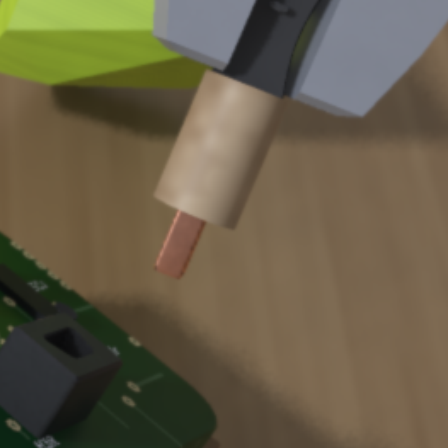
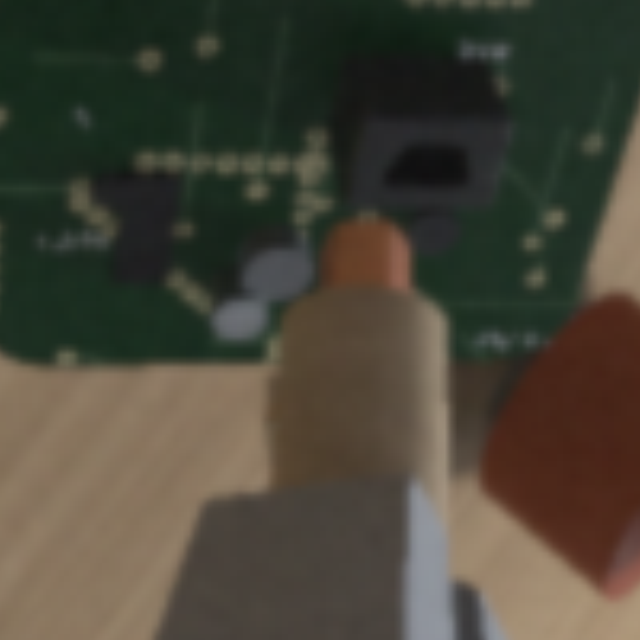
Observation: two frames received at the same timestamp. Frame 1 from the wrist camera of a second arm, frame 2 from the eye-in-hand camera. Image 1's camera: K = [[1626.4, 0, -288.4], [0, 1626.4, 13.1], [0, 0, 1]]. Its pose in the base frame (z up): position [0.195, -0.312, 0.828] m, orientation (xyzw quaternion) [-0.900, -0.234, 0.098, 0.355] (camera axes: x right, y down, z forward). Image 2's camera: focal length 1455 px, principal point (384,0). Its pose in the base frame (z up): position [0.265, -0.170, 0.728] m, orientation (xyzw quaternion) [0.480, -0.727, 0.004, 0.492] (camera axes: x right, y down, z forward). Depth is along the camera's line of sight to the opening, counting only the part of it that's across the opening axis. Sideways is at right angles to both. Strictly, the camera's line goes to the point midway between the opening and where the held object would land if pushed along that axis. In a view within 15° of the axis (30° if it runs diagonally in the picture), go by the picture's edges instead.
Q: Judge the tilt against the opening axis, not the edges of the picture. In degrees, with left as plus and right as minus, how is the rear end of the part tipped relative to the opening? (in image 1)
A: +9.9°
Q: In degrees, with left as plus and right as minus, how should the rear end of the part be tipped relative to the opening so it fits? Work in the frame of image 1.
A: -9.9°
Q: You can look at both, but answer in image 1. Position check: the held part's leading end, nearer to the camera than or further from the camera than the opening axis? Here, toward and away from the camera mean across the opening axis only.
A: Further
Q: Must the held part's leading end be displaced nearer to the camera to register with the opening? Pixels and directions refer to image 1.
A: Yes
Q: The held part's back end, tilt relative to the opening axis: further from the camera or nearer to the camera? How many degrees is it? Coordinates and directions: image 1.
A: Further, 12.5 degrees
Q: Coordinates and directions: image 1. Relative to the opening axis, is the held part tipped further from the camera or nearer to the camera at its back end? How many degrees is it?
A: Further, 12.5 degrees
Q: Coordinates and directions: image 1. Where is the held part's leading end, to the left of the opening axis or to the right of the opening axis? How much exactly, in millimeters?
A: Right, 4.2 mm
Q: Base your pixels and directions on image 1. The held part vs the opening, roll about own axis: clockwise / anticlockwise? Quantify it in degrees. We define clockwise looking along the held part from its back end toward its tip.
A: Anticlockwise, 14.3 degrees
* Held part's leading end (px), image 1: (168,272)
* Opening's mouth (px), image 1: (70,343)
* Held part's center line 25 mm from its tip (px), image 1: (262,50)
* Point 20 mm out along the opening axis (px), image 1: (171,187)
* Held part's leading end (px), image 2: (365,234)
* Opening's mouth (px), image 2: (429,166)
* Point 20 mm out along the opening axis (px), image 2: (499,374)
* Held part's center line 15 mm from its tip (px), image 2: (359,448)
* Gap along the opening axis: 10.1 mm
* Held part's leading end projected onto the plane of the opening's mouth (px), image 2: (339,137)
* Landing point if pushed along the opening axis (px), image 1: (118,348)
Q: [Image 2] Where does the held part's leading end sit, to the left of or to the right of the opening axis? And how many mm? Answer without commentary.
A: Left, 5.5 mm
